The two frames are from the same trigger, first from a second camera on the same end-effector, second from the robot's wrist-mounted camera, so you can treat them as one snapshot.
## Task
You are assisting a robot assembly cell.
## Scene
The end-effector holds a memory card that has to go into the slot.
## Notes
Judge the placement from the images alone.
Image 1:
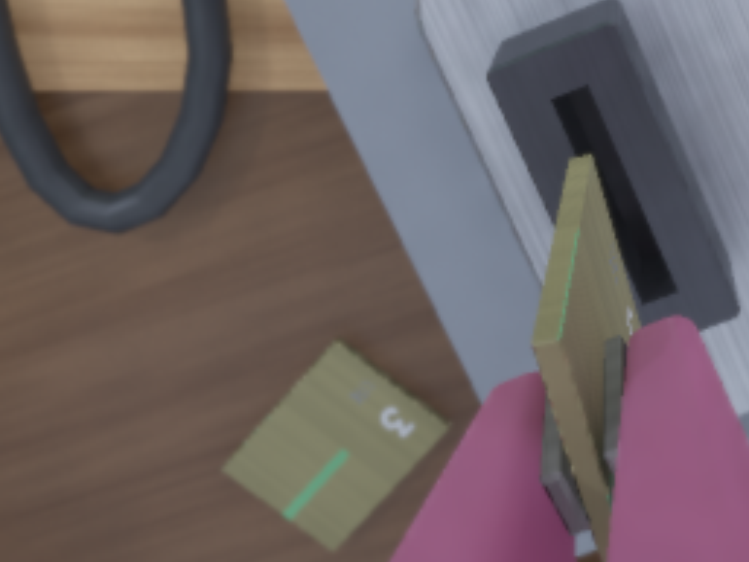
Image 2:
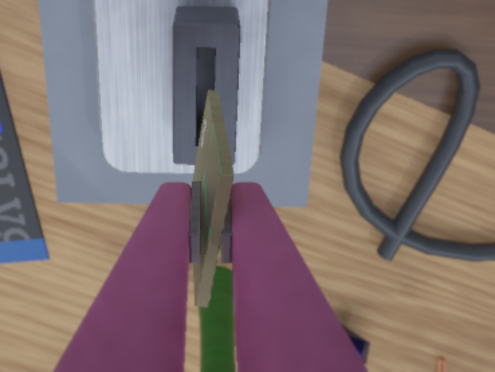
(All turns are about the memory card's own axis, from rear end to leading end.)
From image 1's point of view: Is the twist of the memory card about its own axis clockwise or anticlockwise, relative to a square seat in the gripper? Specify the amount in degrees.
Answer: Clockwise, 9.4°
